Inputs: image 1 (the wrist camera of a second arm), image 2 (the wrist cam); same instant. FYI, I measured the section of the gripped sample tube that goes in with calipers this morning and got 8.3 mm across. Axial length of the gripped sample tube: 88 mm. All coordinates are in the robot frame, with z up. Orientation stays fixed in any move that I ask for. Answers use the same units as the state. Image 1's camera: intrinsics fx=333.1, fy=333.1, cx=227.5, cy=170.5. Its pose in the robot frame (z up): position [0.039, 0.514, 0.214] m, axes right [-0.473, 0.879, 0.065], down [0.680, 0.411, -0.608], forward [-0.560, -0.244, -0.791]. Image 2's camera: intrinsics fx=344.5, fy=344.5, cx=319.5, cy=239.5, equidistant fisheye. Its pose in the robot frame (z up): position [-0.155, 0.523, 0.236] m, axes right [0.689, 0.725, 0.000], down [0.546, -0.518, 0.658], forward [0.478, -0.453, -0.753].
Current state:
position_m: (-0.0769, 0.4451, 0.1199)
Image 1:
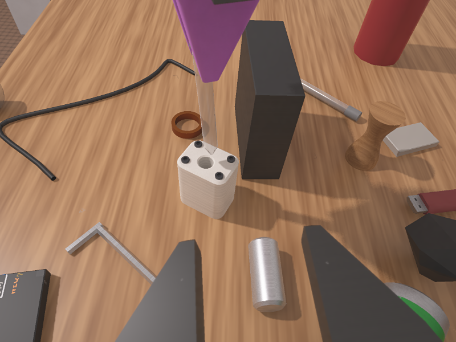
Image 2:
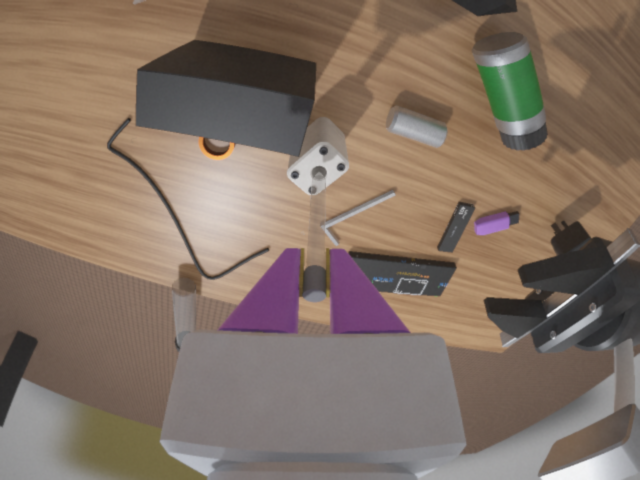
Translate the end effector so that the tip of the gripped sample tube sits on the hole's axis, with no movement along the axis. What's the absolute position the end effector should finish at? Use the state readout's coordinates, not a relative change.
(-0.0742, 0.4426, 0.1199)
